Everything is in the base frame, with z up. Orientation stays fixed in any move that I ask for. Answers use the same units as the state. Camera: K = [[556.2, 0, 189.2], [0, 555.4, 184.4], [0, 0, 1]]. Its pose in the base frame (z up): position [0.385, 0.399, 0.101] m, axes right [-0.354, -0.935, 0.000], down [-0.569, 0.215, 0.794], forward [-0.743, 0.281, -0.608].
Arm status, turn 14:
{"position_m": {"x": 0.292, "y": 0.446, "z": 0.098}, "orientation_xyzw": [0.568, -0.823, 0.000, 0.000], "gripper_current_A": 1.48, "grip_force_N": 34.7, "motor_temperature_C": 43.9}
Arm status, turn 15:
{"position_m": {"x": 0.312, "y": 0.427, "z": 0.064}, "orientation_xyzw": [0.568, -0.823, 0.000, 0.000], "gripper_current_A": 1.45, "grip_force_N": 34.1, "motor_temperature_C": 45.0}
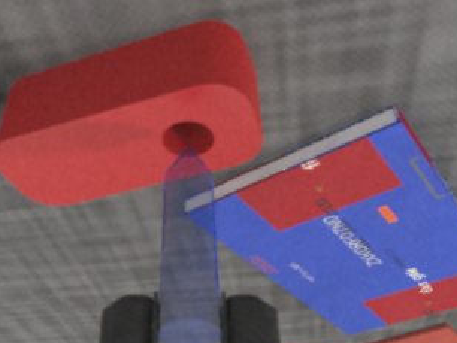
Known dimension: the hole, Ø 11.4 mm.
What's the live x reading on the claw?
0.312
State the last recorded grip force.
34.1 N
